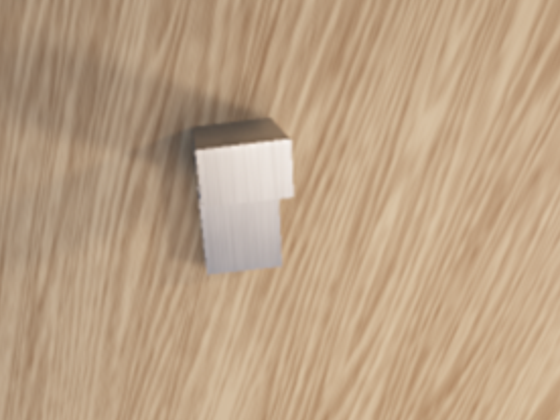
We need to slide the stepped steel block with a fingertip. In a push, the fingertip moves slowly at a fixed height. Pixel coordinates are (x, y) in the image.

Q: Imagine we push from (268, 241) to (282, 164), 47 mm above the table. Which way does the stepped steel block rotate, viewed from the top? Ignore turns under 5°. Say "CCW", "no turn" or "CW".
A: CCW
